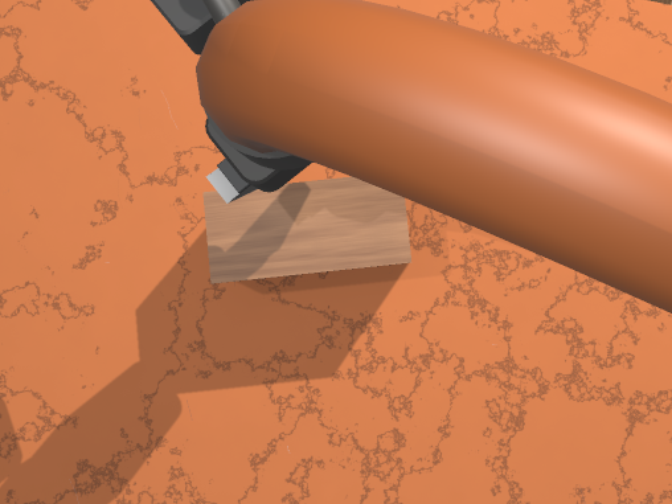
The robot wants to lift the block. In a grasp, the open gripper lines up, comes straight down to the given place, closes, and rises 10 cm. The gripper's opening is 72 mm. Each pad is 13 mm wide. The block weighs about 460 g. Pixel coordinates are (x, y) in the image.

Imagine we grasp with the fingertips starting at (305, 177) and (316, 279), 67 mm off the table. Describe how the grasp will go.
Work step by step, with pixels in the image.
Way in: clear.
The fingers overlap it by 23 mm from their tips.
Width at the pads: 61 mm
Once gripped, the pads press on it head-on.
Weight: about 460 g
Center of mass: (313, 230), 2 mm horizontally from the middle of where it's gripped
The pads can hold that.
Answer: It's held firmly, and lifts cleanly.
